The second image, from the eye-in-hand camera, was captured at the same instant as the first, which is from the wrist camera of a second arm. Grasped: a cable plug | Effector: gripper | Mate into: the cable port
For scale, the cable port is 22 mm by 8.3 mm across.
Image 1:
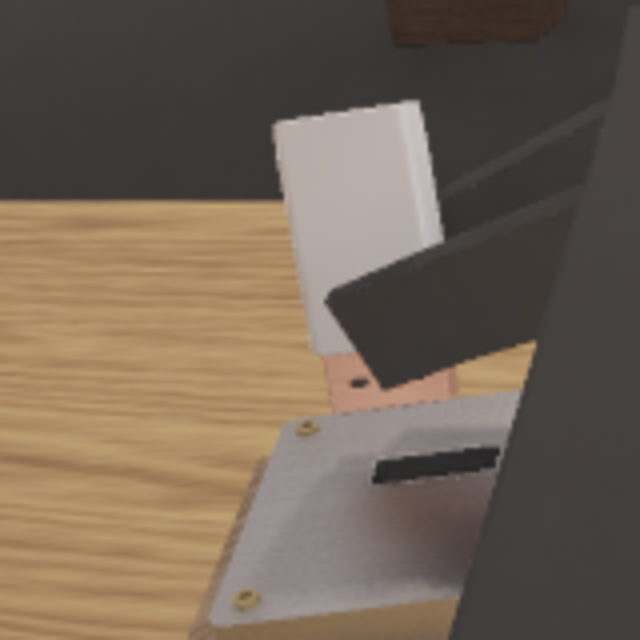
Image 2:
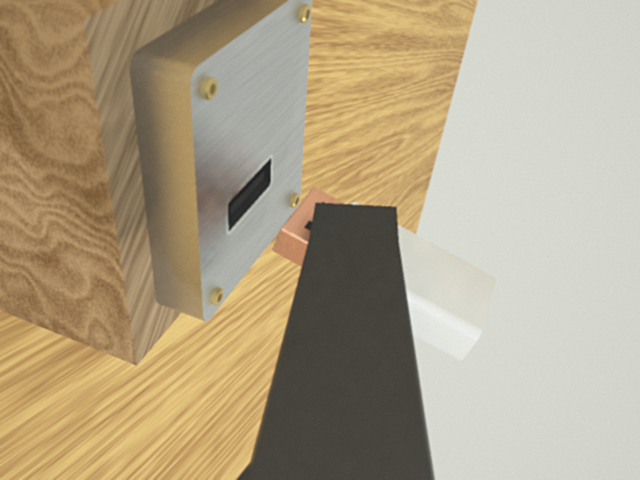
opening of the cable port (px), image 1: (436, 464)
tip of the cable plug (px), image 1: (396, 402)
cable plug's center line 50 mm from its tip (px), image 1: (347, 122)
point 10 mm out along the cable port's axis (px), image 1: (425, 414)
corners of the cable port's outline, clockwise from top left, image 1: (377, 460), (500, 444), (497, 469), (370, 485)
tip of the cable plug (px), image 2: (293, 217)
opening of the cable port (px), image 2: (250, 193)
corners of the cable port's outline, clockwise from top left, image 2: (271, 156), (270, 184), (228, 232), (227, 203)
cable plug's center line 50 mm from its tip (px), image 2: (472, 314)
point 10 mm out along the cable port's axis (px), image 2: (288, 205)
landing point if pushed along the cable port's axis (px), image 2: (262, 207)
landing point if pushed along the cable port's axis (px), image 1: (405, 445)
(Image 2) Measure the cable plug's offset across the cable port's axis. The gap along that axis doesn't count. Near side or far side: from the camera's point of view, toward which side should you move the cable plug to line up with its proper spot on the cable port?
Near side
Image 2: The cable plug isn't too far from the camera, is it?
Yes, it is.
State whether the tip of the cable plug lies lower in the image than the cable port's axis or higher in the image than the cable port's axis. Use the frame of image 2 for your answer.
lower
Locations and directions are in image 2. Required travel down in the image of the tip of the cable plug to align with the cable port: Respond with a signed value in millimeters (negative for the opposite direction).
-2.5
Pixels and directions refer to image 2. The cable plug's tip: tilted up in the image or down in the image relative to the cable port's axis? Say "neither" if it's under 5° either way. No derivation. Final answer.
up
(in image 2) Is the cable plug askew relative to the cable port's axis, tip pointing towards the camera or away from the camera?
towards
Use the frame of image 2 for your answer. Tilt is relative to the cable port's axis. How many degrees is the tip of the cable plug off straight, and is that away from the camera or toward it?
10.5°, toward the camera
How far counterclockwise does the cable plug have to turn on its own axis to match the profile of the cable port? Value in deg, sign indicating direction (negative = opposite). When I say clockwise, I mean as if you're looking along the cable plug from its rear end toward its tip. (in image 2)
3.7
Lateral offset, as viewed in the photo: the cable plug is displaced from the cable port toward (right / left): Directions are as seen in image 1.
Left
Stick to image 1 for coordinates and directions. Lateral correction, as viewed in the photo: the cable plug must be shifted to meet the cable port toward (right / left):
Right
